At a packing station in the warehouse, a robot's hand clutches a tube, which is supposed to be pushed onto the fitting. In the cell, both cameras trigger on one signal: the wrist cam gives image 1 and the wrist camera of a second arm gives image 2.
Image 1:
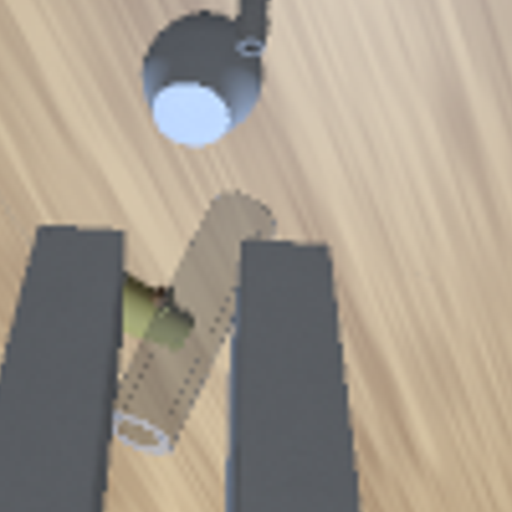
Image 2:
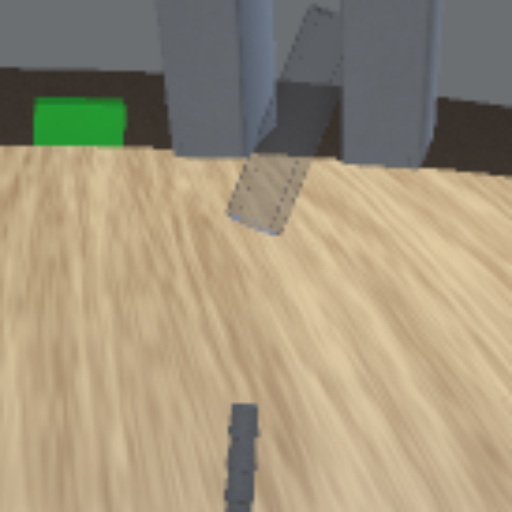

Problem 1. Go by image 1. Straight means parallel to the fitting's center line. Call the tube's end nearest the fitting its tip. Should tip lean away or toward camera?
toward

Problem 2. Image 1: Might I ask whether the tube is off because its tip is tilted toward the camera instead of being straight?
No

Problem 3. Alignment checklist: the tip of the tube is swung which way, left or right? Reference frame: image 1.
right
